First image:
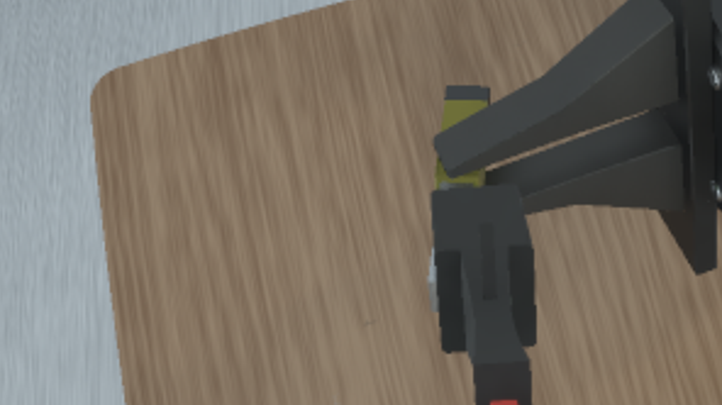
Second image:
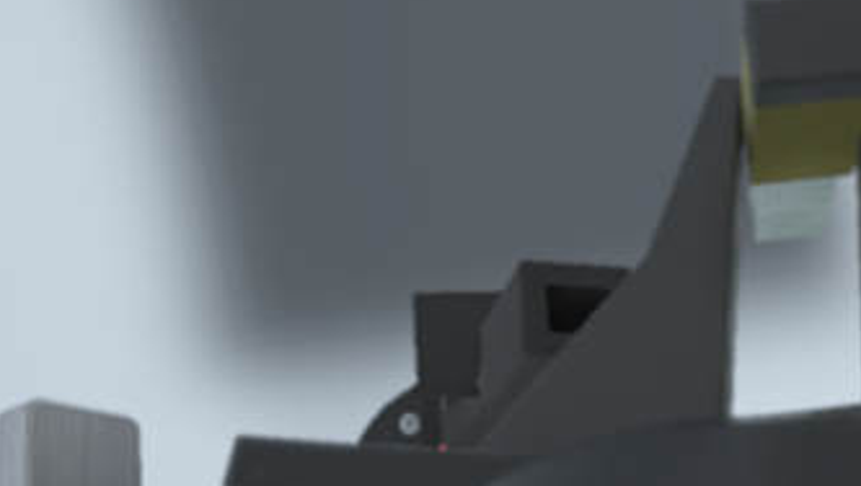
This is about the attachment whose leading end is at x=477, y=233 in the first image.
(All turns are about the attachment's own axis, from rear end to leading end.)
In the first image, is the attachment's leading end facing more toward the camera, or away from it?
Away

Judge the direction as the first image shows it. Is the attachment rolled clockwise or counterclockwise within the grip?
Counterclockwise

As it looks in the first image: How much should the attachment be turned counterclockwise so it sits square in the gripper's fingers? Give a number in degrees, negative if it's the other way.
-2
